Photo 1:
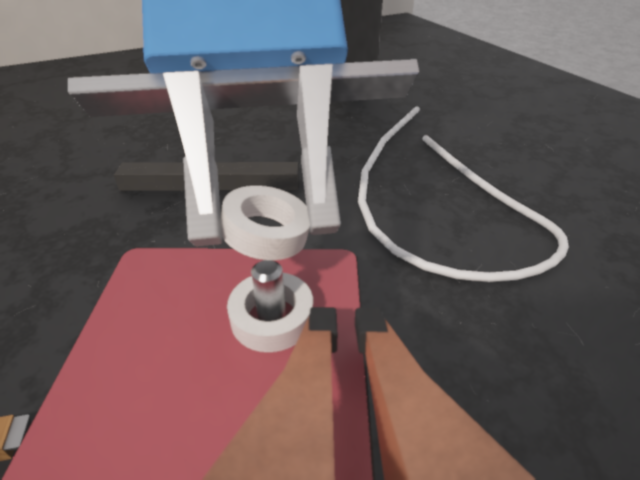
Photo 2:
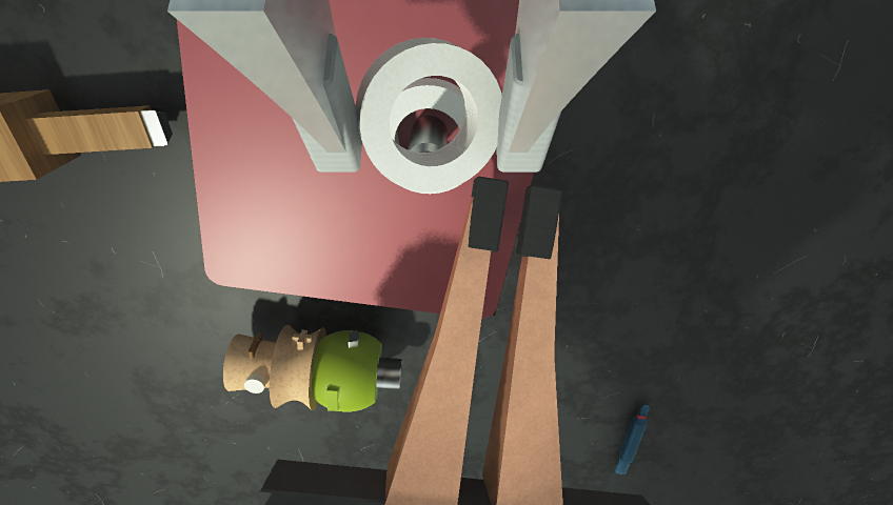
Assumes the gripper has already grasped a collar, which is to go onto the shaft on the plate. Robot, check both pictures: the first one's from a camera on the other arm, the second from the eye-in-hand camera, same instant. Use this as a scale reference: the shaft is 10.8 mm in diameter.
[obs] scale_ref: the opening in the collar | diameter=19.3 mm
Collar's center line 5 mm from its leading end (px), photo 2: (429, 117)
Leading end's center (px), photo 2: (424, 111)
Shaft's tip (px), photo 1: (266, 267)
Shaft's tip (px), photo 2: (426, 165)
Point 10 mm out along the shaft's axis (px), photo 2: (424, 181)
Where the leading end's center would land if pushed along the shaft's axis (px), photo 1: (264, 240)

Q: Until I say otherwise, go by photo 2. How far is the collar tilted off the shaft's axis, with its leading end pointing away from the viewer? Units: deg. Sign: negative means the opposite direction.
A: 3
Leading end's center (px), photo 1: (263, 231)

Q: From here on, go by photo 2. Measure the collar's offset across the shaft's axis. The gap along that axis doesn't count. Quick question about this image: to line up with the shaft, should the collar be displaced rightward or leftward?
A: It should be displaced rightward.

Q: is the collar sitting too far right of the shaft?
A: no
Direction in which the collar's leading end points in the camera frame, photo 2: [-0.25, -0.49, 0.83]
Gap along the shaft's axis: 4.0 mm

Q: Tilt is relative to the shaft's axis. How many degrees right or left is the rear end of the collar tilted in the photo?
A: 14° right.

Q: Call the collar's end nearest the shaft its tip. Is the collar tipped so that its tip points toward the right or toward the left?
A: Its tip points toward the left.
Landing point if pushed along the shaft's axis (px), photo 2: (425, 107)
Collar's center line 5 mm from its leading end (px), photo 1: (266, 220)

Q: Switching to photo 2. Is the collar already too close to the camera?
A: Yes
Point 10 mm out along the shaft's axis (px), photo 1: (263, 245)
